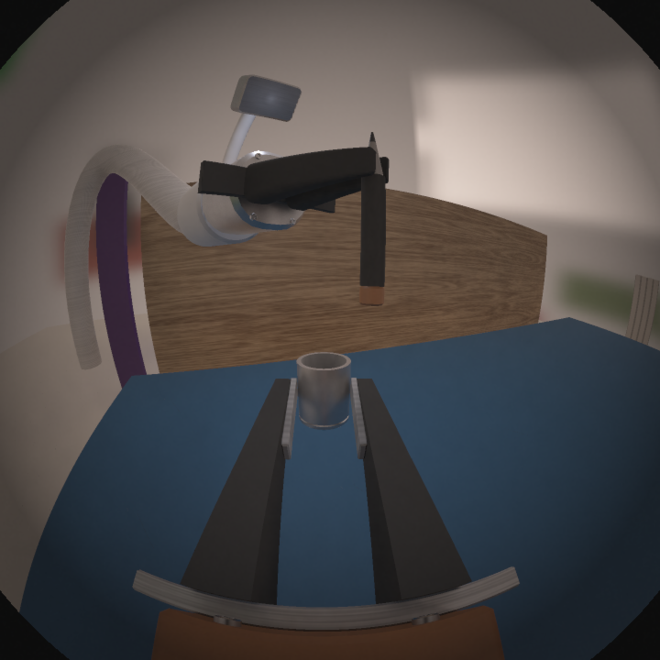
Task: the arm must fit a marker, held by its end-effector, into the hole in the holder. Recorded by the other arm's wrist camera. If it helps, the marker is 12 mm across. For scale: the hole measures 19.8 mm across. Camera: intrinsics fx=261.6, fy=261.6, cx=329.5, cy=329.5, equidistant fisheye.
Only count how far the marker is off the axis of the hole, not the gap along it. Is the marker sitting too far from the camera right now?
Yes
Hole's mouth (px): x=323, y=360
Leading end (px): x=371, y=304
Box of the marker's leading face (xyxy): [361, 303, 381, 306]
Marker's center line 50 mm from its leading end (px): x=373, y=203
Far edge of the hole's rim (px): x=325, y=353
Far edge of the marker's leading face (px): x=370, y=303
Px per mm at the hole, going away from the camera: 0.8
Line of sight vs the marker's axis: 84 degrees
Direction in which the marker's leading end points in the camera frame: [-0.02, 0.98, 0.20]
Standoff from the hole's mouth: 21.9 mm
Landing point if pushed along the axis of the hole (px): x=369, y=348
